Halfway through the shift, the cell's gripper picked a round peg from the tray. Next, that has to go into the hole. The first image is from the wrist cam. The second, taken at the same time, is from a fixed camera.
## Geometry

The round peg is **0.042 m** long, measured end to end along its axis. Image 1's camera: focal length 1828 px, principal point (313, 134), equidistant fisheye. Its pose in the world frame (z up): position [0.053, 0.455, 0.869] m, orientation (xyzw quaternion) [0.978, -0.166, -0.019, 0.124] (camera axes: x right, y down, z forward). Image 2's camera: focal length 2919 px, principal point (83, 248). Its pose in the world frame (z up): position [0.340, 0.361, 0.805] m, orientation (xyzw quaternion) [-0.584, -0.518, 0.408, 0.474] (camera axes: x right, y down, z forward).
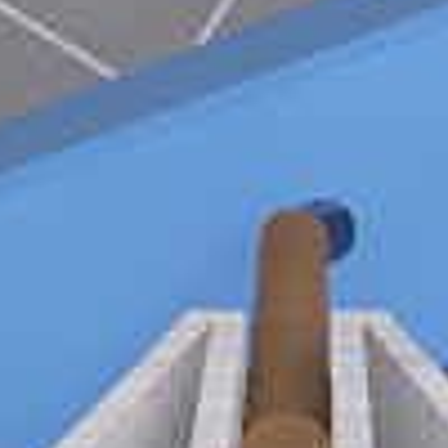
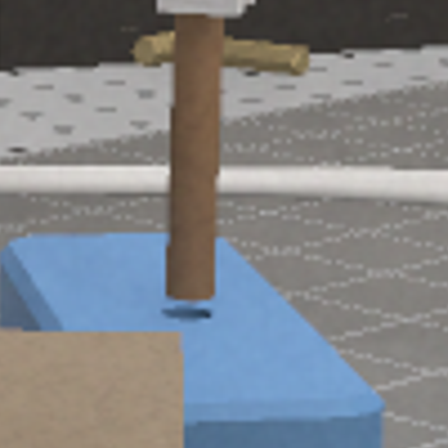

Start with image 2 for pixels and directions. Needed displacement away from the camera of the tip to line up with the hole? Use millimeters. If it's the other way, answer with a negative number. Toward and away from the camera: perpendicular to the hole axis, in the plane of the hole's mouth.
-2.3
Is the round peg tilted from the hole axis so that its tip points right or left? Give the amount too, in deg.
1° left
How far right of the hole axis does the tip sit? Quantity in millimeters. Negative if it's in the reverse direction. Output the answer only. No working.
0.2
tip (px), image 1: (293, 239)
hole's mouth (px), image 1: (322, 232)
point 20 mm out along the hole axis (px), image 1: (324, 318)
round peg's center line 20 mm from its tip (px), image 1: (290, 324)
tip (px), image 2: (189, 295)
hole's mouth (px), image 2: (187, 313)
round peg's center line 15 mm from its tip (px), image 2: (194, 159)
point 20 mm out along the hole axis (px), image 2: (191, 130)
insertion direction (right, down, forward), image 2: [-0.01, 0.98, 0.22]
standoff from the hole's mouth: 1.4 mm
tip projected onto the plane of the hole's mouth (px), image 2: (189, 308)
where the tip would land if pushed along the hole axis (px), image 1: (293, 233)
